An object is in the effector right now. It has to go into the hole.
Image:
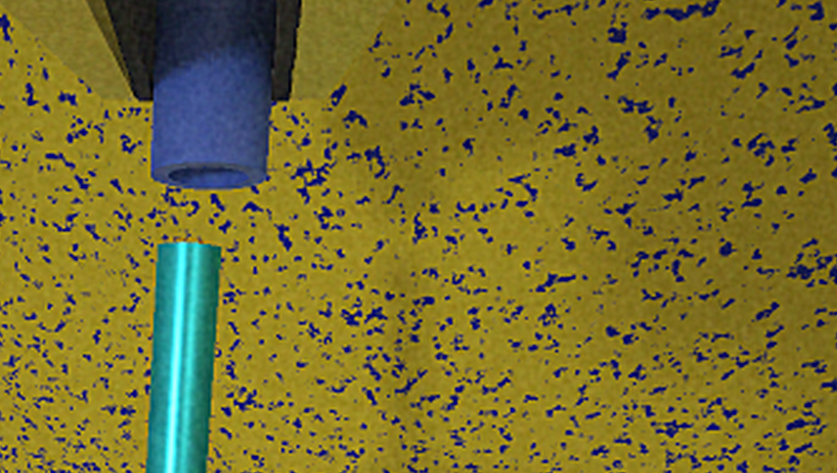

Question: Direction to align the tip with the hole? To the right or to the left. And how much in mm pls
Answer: right, 2 mm
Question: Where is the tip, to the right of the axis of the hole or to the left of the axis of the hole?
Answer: left
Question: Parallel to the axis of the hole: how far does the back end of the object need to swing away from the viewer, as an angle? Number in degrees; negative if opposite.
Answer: -2.8
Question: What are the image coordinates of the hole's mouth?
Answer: [208, 176]
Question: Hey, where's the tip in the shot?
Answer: [189, 246]
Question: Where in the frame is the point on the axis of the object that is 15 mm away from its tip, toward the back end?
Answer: [183, 359]
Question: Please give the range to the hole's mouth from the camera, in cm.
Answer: 13.7 cm
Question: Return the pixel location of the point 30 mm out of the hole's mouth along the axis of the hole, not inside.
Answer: [197, 400]
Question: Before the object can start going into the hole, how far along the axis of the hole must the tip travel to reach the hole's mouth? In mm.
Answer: 9 mm
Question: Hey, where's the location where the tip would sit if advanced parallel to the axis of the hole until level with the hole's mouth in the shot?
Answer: [192, 173]
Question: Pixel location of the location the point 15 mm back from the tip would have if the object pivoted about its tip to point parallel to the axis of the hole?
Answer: [184, 359]
